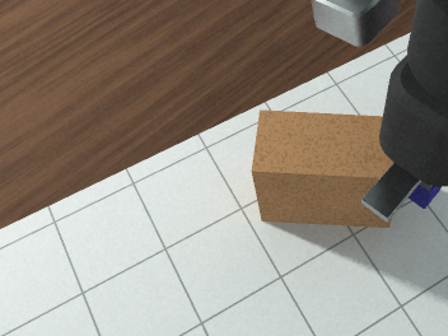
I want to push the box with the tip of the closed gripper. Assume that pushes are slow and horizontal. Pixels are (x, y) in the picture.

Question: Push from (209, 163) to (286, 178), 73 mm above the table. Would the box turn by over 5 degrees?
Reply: Yes

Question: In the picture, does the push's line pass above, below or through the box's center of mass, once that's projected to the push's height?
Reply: Below it

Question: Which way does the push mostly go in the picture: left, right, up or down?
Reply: right
